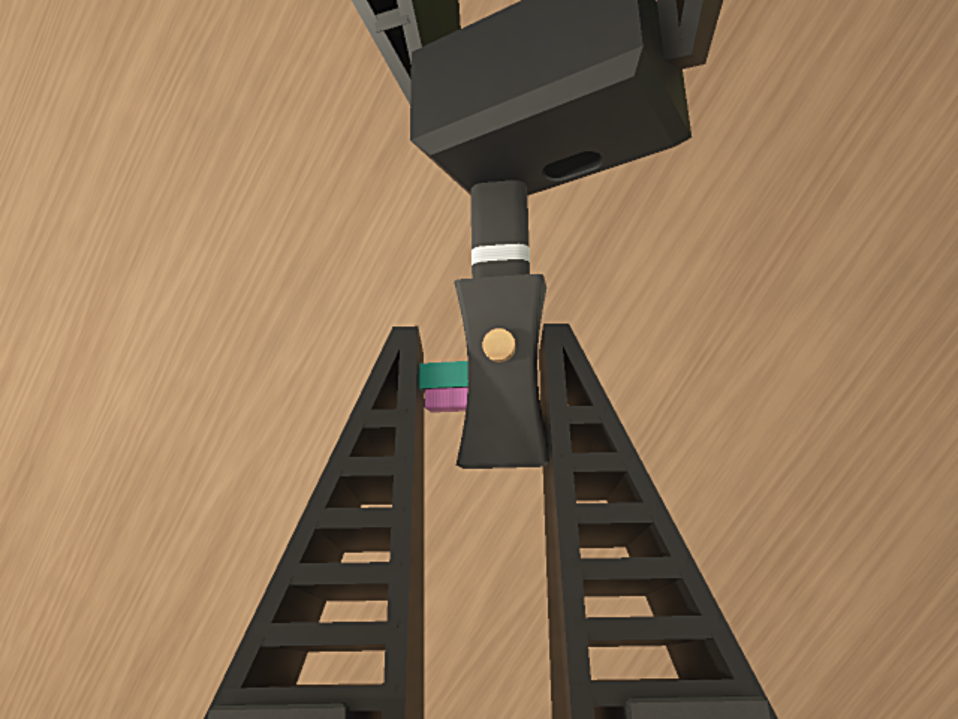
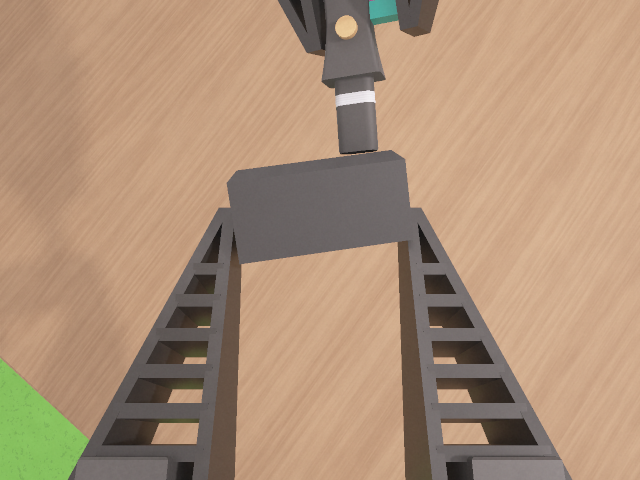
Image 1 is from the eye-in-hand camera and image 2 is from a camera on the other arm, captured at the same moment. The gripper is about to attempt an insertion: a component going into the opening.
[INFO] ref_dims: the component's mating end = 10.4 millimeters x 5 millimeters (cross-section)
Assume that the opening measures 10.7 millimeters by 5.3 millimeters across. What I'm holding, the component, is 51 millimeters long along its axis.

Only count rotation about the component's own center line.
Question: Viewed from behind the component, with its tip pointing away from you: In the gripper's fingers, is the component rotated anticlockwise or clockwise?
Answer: anticlockwise
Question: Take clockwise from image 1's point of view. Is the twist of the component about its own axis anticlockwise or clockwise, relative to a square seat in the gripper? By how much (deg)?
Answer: 8.8° anticlockwise
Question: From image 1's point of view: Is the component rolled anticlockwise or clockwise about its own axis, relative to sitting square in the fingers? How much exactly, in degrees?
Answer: 8.8° anticlockwise
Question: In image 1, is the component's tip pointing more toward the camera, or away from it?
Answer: away
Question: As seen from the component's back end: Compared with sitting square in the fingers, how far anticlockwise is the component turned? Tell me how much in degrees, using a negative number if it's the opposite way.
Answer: 8.8
